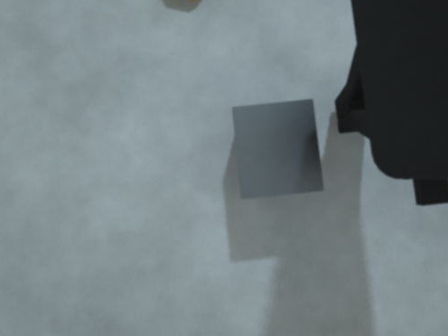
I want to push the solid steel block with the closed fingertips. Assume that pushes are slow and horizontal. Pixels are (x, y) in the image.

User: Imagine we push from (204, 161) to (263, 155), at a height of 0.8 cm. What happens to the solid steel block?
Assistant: It slides along with almost no turn.
